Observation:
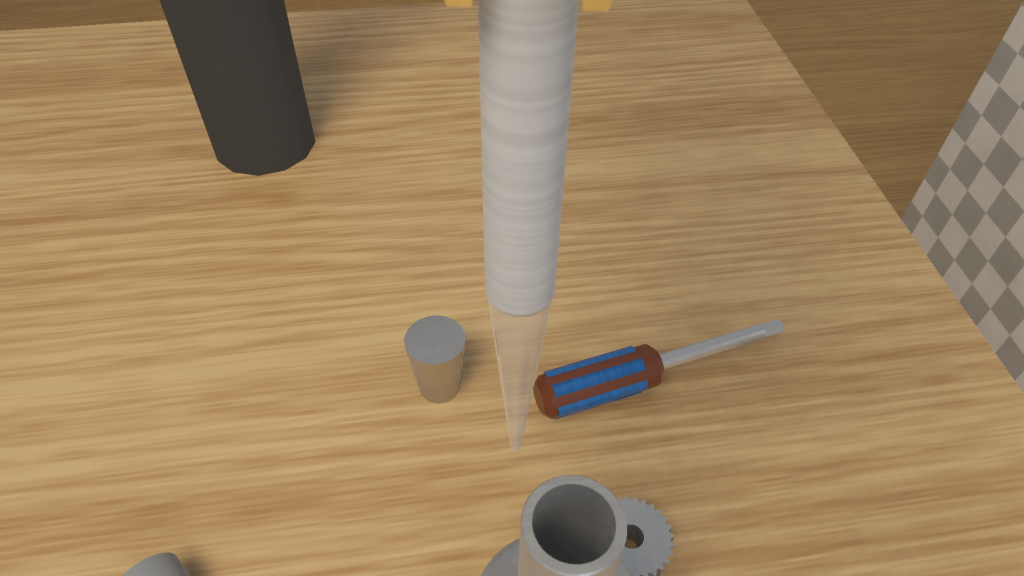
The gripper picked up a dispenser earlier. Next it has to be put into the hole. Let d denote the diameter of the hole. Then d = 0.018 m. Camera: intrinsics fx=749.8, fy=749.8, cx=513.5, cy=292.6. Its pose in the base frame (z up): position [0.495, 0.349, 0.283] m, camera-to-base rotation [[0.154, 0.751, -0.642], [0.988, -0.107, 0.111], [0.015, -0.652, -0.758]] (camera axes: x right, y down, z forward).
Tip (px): (515, 447)
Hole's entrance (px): (573, 522)
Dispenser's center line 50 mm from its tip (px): (519, 303)
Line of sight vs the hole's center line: 24.2°
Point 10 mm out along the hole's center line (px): (577, 502)
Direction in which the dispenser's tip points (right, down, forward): [-0.01, 0.65, 0.76]

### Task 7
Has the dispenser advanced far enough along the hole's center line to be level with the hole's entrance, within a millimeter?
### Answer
No
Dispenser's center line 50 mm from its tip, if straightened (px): (520, 303)
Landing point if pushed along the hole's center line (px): (515, 455)

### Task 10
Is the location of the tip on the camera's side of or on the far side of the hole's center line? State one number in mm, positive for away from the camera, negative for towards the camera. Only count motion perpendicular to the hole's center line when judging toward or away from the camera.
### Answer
+14.3

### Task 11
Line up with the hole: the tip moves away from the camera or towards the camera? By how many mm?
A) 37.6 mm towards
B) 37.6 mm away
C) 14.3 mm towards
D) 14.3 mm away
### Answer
C

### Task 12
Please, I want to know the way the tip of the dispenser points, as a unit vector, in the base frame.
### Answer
[0.00, 0.00, -1.00]

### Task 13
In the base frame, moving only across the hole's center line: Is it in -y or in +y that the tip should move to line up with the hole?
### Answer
+y

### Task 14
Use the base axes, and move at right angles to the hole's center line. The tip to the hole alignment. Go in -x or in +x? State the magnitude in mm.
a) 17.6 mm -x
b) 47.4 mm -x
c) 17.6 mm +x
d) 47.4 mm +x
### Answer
c

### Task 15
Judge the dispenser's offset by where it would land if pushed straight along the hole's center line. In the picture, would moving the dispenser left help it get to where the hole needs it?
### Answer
No

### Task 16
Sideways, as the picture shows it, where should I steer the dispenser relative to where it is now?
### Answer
Further right

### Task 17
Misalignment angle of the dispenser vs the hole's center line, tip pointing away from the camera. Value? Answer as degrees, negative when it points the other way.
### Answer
0.0

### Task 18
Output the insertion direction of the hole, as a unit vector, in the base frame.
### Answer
[0.00, 0.00, -1.00]
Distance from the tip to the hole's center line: 20.2 mm
